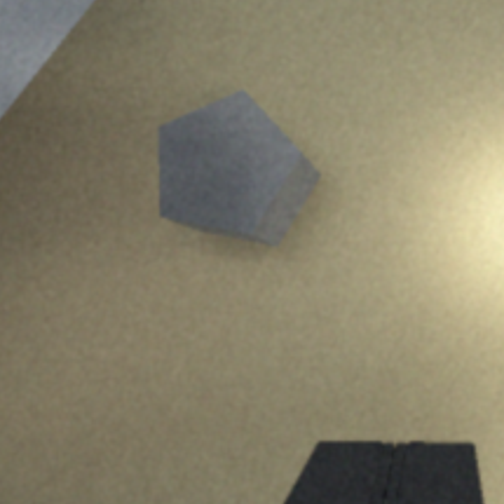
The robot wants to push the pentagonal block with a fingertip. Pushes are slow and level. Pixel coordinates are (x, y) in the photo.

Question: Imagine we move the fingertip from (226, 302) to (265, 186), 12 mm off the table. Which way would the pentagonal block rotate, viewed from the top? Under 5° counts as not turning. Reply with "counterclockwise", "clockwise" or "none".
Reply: counterclockwise
